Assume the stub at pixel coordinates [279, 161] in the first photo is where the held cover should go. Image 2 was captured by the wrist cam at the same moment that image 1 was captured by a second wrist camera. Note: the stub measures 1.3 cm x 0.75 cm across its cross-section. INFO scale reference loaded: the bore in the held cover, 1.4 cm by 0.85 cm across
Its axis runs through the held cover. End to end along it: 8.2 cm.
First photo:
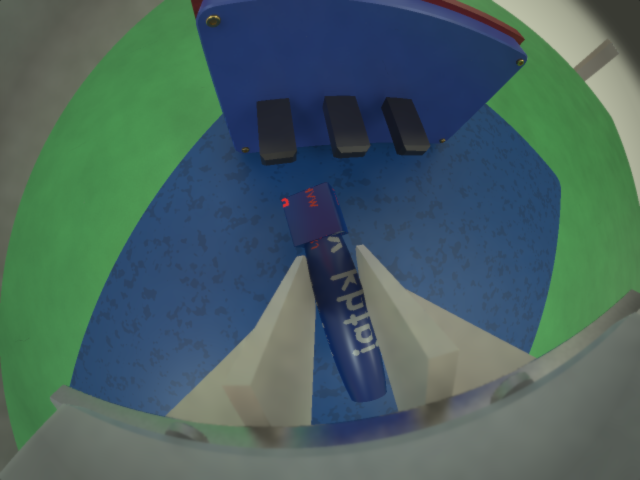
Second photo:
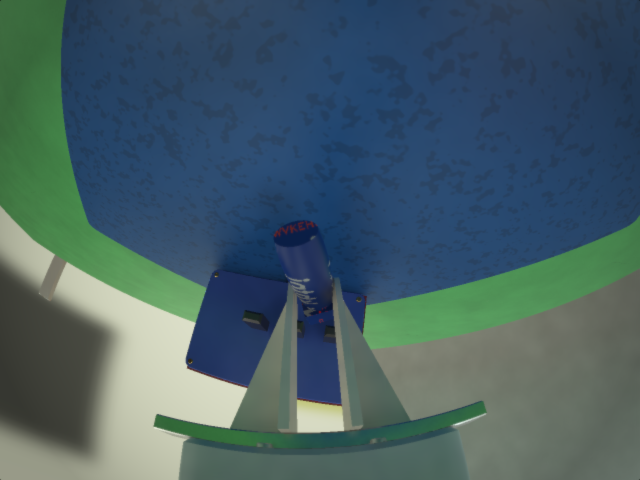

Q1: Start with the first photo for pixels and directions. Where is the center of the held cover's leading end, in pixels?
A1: (308, 194)
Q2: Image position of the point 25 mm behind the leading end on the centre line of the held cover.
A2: (327, 257)
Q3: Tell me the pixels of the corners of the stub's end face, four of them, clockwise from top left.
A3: (265, 160), (292, 156), (292, 162), (266, 165)
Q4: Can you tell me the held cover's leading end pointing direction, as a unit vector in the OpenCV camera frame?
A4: [-0.28, -0.95, 0.13]
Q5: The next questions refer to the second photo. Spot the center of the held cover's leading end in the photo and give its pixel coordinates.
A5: (322, 311)
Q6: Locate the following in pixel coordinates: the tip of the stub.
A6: (335, 331)
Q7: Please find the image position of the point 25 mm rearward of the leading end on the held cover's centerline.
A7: (317, 297)
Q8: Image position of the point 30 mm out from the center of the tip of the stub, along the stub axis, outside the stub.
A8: (339, 321)
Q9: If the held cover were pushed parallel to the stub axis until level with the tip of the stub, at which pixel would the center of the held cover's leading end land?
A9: (322, 315)
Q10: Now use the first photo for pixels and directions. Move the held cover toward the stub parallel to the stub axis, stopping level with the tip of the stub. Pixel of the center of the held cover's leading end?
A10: (304, 169)
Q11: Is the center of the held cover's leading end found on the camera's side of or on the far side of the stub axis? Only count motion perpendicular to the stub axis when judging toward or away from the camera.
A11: Far side
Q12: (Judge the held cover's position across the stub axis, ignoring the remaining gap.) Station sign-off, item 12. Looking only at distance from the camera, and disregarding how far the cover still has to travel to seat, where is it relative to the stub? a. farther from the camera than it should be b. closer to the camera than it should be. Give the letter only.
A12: a
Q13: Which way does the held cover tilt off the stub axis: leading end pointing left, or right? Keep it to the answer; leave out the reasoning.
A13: Left
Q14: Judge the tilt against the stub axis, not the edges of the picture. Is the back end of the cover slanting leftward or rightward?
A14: It slants rightward.
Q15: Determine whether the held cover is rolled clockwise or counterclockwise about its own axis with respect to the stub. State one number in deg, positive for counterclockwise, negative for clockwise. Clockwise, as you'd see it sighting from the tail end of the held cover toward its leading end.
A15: 24
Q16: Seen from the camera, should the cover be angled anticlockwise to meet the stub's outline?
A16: No
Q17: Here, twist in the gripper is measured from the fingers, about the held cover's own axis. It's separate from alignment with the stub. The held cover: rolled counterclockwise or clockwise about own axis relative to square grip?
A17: Counterclockwise
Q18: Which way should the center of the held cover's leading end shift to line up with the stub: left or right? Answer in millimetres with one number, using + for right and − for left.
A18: -9
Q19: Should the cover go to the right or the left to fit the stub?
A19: It should go to the left.
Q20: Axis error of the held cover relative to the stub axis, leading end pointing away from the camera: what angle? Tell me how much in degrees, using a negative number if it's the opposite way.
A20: -1
